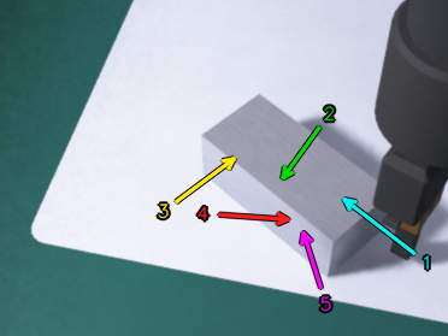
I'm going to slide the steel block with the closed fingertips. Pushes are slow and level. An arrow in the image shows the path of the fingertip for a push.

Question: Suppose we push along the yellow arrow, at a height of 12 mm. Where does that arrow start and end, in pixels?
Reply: From (176, 201) to (233, 159)

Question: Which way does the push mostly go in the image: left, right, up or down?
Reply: right

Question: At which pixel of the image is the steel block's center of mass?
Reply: (292, 182)

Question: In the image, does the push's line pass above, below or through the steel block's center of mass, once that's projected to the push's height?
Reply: Above it

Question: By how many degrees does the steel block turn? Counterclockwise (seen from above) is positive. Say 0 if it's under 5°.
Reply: -20
